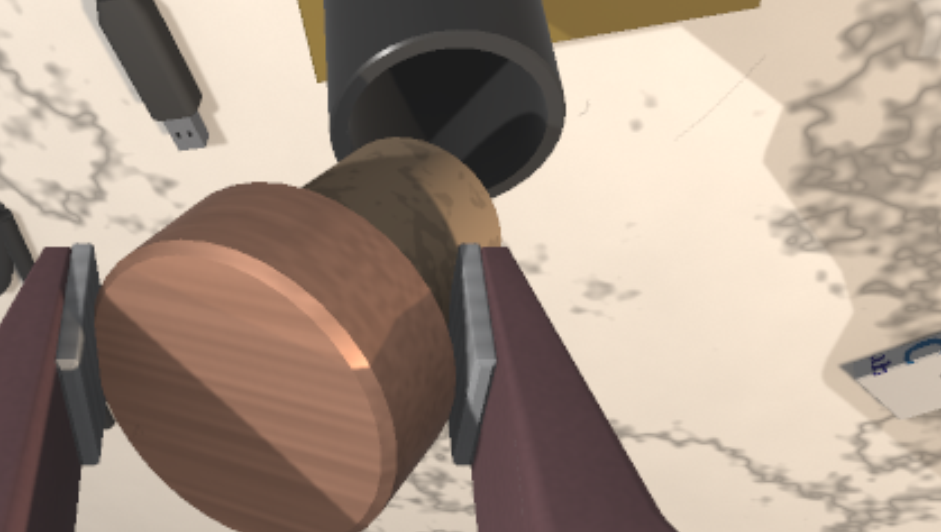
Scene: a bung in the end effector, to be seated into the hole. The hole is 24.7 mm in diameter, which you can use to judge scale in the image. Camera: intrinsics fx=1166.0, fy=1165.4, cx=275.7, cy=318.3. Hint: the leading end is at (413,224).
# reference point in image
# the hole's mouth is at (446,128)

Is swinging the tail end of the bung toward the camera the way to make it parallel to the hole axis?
no
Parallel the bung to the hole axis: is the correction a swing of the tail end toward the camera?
no
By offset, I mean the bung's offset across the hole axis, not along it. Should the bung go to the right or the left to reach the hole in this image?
The right
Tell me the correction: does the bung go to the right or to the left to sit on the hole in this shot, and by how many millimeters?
To the right, 5 millimeters
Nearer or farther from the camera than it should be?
nearer
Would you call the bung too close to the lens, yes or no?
Yes
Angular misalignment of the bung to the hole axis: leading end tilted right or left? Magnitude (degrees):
right, 28°
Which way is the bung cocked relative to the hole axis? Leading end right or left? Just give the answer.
right
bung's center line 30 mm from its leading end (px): (277,359)
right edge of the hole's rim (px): (547,114)
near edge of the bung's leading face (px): (417,139)
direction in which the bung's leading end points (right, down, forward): [0.52, -0.49, 0.70]
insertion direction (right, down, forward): [0.00, -0.77, 0.63]
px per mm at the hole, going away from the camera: 6.1
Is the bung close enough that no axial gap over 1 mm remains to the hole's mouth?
no
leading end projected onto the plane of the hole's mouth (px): (403,127)
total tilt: 35°
